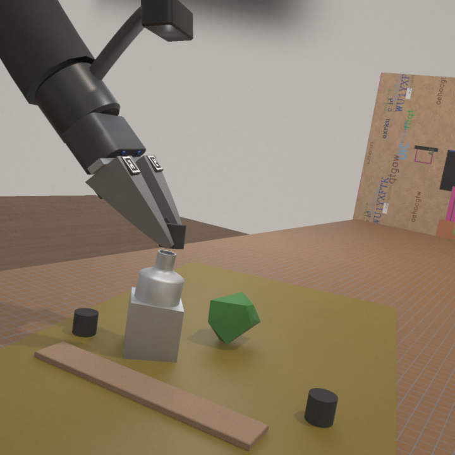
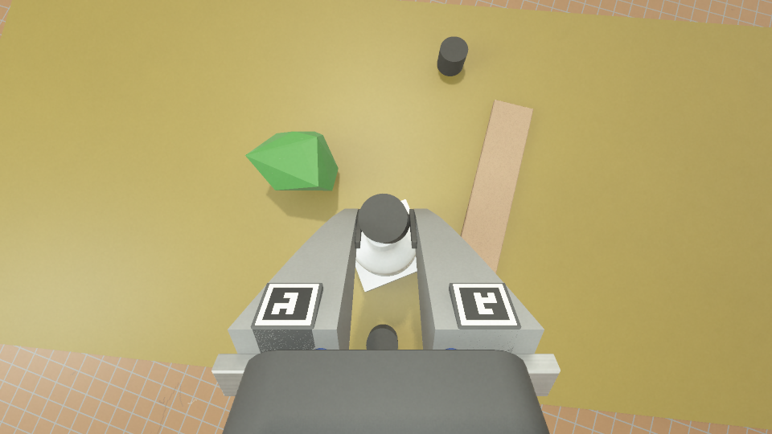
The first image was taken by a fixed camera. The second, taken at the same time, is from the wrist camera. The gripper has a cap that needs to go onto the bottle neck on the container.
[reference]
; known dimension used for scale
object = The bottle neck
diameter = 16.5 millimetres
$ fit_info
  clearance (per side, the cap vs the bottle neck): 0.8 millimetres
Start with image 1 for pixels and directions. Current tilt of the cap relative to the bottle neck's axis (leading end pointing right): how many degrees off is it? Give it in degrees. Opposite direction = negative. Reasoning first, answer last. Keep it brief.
Leading end at [171, 247]
20 mm back along its center line: [173, 224]
If it were straight, that would be at [176, 225]
The difference has a component of 2.5 px left
At about 1.18 px/mm, that's 2.5 / 1.18 = 2.1 mm
Its back end leans asin(2.1 / 20) = 6° that way, so its leading end points right
Answer: +6
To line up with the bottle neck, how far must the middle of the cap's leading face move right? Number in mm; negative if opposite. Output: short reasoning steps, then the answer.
Leading end at [171, 247], bottle neck at [167, 252]
Gap along the axis ≈ 5.9 mm
Pushed straight on, it lands at [169, 254]
Its miss has a component of 2.8 px right
Scale that way ≈ 1.17 px/mm
Offset = 2.8 / 1.17 = 2.4 mm
Answer: -2.4
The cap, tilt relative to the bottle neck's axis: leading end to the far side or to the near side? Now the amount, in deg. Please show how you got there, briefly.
If it were straight, the cap would be seen about 78° from end-on
It's seen about 85° from end-on
Its back end leans 85 - 78 = 7° to the far side, so its leading end points to the near side
Answer: 7 degrees to the near side
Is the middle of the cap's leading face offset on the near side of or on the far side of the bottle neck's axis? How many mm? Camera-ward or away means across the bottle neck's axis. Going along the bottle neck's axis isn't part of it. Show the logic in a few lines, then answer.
Leading end at [171, 247], bottle neck at [167, 252]
Gap along the axis ≈ 5.9 mm
Pushed straight on, it lands at [169, 254]
Its miss has a component of 1.1 px to the near side
Scale that way ≈ 0.25 px/mm
Offset = 1.1 / 0.25 = 4.4 mm
Answer: 4.4 mm to the near side
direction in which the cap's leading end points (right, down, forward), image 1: [-0.11, 0.99, 0.05]
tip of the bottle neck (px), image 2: [381, 231]
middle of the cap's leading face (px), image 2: [388, 221]
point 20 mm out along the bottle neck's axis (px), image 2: [379, 222]
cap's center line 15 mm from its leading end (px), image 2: [384, 219]
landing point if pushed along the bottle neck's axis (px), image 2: [388, 224]
